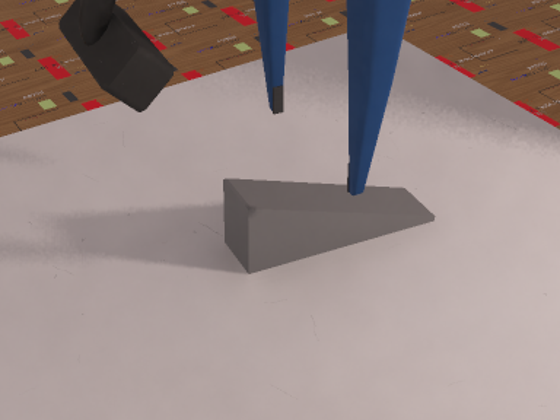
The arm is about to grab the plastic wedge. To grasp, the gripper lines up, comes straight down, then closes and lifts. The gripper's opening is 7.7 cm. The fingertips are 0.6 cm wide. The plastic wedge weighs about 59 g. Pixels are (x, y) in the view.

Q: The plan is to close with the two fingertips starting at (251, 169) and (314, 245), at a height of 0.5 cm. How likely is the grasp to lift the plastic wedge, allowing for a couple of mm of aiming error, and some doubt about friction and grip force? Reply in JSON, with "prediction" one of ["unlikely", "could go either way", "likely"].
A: {"prediction": "could go either way"}
